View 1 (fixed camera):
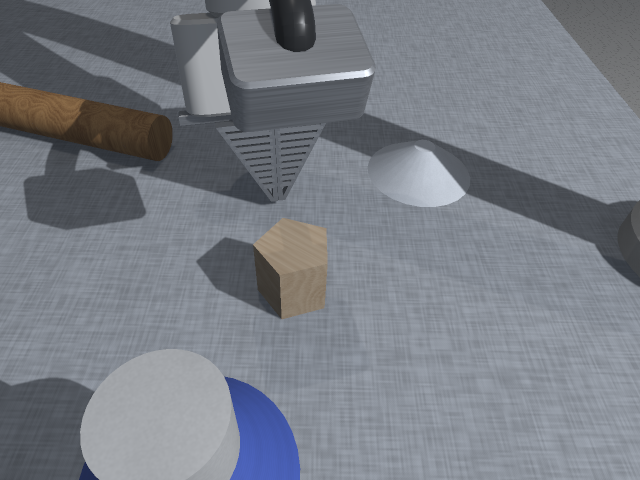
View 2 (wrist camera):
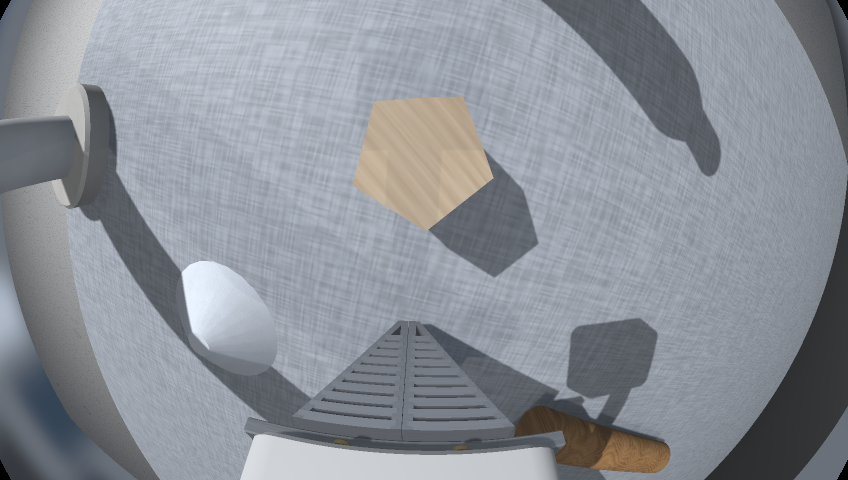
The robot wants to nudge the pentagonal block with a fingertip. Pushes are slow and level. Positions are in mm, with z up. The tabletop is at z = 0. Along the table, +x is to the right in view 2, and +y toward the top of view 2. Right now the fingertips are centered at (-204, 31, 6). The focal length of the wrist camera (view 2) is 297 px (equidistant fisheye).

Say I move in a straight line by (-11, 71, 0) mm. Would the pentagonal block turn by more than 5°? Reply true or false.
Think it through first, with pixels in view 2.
The push goes from (408, 324) to (377, 159).
In view 2, it goes mostly up.
The center of mass is at (421, 158).
The push's line passes left of the center of mass.
Pushing up, left of the center of mass, turns it clockwise.
Answer: true

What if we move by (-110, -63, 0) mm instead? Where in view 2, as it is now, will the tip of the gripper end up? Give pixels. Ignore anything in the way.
(239, 395)

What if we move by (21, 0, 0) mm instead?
(455, 323)

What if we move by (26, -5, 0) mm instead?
(467, 332)

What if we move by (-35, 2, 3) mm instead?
(331, 320)
